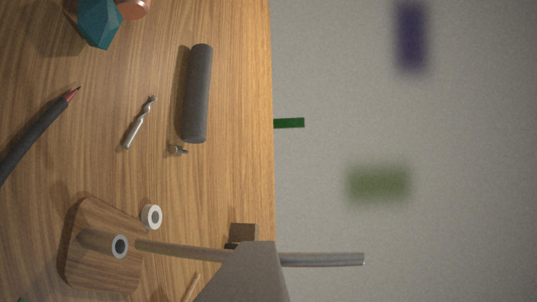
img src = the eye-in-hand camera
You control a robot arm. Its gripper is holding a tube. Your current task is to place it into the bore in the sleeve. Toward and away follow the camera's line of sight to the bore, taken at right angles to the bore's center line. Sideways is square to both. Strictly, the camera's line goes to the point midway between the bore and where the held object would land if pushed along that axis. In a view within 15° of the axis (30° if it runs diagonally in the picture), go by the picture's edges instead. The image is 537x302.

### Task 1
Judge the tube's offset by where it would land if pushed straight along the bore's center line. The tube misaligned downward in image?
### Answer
No

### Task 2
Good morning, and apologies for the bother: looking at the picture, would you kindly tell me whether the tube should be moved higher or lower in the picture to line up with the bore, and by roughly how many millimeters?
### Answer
Lower, by 3 mm

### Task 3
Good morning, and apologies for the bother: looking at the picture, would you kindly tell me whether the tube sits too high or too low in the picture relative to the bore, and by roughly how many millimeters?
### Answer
Too high, by 3 mm
